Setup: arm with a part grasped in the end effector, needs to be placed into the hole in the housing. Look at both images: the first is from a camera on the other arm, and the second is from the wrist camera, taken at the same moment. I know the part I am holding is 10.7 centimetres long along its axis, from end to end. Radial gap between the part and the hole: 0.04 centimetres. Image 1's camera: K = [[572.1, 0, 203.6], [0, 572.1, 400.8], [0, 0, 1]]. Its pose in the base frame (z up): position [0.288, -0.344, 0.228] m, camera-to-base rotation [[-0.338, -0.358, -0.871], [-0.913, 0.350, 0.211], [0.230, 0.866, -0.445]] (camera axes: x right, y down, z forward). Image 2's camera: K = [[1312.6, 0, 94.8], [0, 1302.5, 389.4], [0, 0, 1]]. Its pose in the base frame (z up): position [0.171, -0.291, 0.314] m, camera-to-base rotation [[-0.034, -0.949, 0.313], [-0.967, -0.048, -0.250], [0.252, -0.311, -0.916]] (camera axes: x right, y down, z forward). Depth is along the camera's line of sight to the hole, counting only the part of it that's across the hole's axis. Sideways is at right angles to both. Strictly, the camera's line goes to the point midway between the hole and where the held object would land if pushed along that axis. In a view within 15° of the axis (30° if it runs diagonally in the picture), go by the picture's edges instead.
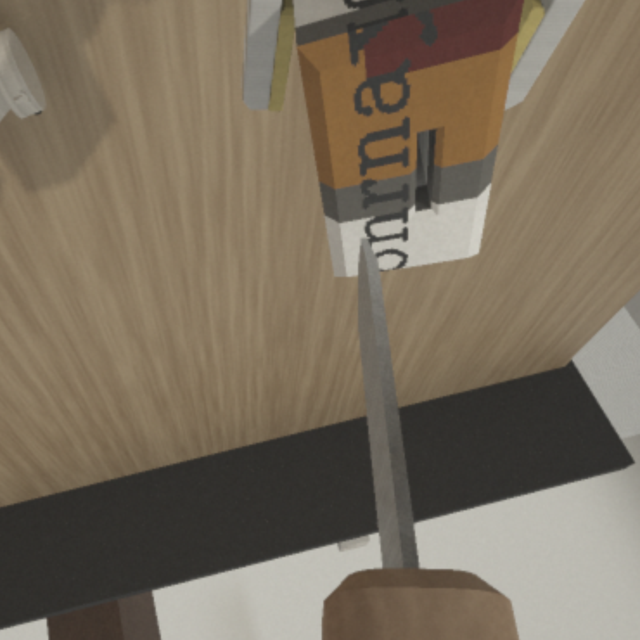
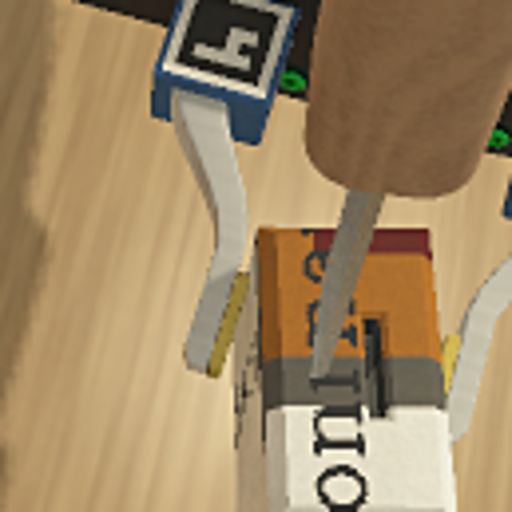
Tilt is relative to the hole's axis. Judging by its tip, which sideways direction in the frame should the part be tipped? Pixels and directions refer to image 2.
Left

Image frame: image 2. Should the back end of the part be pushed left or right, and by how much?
Right, 3°

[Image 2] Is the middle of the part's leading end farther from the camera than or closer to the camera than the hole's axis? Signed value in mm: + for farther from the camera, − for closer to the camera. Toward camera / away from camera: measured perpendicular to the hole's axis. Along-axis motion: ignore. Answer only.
-6

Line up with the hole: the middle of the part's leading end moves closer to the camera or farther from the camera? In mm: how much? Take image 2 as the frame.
farther, 6 mm

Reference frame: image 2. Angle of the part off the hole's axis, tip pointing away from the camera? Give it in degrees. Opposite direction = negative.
-5

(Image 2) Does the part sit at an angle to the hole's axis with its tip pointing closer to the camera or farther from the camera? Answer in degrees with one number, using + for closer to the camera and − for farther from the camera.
5

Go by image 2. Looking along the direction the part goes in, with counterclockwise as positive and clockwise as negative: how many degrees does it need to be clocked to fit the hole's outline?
8°

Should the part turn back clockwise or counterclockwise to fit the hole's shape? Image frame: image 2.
counterclockwise

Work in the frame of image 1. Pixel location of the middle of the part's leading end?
(362, 251)

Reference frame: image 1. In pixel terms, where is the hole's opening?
(425, 178)

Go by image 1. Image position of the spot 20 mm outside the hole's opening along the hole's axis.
(450, 305)

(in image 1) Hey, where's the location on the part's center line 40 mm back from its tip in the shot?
(396, 549)

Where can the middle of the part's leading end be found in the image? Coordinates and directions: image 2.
(314, 359)

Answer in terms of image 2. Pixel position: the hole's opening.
(375, 366)

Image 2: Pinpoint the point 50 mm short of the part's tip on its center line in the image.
(403, 66)

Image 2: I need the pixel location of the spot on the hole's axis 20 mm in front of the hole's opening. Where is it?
(412, 294)

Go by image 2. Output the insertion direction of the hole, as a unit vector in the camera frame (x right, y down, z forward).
[0.00, 0.37, 0.93]

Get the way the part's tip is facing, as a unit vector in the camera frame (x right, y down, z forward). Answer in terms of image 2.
[0.00, 0.47, 0.88]

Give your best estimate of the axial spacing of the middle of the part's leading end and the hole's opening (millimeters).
8 mm

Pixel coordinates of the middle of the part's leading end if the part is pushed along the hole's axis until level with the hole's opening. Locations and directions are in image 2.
(304, 385)

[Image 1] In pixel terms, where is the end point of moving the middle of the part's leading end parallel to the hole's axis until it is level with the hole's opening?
(356, 206)
